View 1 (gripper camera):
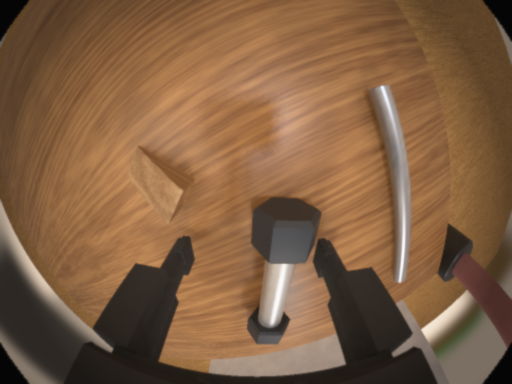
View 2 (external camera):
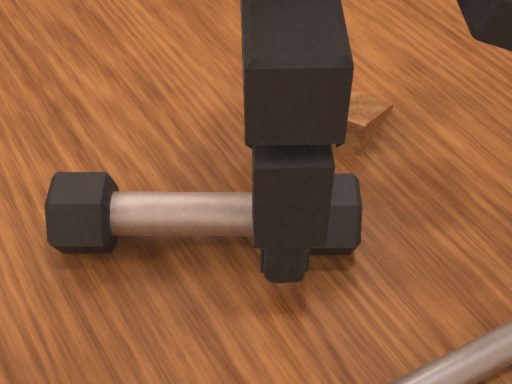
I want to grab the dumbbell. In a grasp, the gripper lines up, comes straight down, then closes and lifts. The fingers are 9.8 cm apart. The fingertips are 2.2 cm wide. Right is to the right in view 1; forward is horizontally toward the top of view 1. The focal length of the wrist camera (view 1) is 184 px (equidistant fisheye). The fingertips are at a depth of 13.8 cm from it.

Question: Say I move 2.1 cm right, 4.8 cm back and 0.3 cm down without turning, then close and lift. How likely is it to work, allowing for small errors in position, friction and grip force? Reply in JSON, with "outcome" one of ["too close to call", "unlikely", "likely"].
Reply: {"outcome": "likely"}

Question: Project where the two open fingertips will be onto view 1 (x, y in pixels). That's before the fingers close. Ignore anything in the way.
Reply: [224, 286] and [325, 284]

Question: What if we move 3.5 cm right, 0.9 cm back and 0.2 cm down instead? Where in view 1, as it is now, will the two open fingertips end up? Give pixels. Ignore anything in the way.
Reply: [236, 257] and [348, 253]

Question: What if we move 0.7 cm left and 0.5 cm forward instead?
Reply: [183, 242] and [307, 246]

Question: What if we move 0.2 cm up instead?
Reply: [192, 249] and [315, 251]
